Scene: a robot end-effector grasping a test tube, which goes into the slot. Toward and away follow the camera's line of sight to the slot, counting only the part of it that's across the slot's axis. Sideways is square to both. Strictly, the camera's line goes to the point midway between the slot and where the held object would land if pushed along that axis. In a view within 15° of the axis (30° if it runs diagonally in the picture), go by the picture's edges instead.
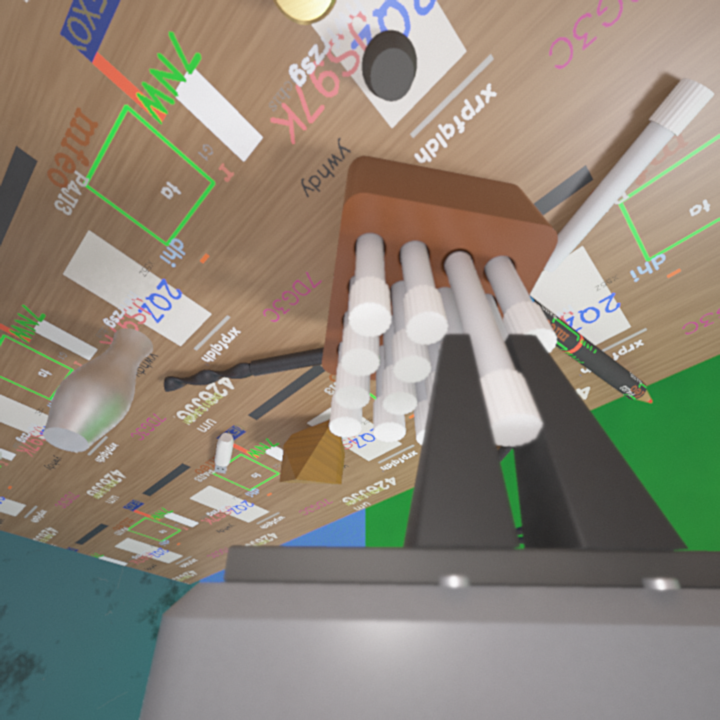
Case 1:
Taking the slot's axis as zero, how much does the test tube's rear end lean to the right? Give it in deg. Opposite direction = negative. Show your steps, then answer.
Tip at [457, 262]
50 mm back along its center line: [490, 358]
If it were straight, that would be at [489, 358]
The difference has a component of 0.3 px to the right
At about 4.07 px/mm, that's 0.3 / 4.07 = 0.1 mm
Its rear end leans asin(0.1 / 50) = 0° that way
Final answer: 0
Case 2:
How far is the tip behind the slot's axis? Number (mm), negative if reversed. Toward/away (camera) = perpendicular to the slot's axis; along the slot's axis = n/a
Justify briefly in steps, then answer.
Tip at [457, 262], slot at [457, 263]
Gap along the axis ≈ 0.2 mm
Pushed straight in, it lands at [457, 262]
Its miss has a component of 1.2 px toward the viewer
Scale that way ≈ 2.46 px/mm
Offset = 1.2 / 2.46 = 0.5 mm
Final answer: -0.5
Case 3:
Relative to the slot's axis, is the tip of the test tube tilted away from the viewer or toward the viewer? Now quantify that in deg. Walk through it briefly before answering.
Tip at [457, 262]
50 mm back along its center line: [490, 358]
If it were straight, that would be at [489, 358]
The difference has a component of 0.0 px toward the viewer
At about 2.75 px/mm, that's 0.0 / 2.75 = 0.0 mm
Its rear end leans asin(0.0 / 50) = 0° that way
Final answer: 0°
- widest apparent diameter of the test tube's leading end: 24 px
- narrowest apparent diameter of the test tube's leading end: 20 px
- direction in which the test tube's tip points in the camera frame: [0.01, -0.68, 0.73]
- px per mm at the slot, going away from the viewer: 2.5
